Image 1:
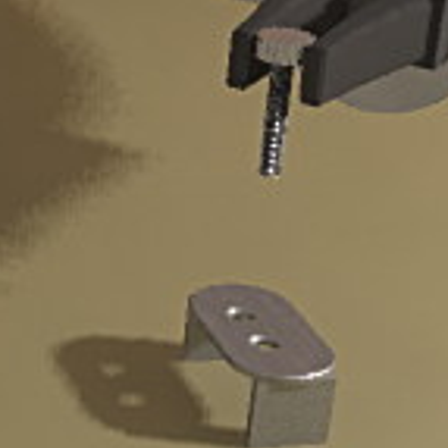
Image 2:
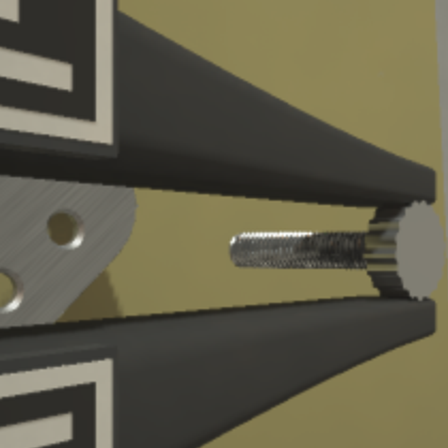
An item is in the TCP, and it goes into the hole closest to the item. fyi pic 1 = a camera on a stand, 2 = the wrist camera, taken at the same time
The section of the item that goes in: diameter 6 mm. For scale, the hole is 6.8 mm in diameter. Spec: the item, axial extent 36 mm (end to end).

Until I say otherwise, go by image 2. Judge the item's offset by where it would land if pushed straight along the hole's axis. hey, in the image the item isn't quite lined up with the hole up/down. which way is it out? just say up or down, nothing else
down

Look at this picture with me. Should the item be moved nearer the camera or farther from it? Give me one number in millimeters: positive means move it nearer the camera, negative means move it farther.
+1 mm

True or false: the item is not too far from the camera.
False

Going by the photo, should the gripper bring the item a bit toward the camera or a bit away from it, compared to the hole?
A bit toward the camera, 1 mm.
